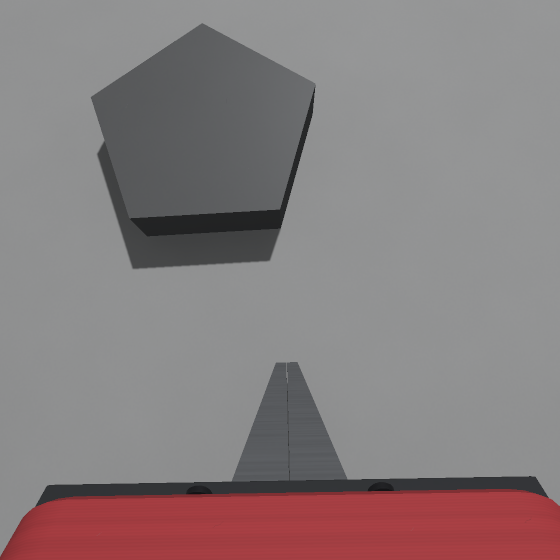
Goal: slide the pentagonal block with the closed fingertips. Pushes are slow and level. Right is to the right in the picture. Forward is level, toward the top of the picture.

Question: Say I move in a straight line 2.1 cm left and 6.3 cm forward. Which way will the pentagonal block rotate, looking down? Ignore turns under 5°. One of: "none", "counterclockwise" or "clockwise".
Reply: none

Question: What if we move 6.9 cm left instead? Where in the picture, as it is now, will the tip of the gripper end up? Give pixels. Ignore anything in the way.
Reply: (64, 371)

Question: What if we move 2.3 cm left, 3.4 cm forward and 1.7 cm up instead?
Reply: (206, 247)
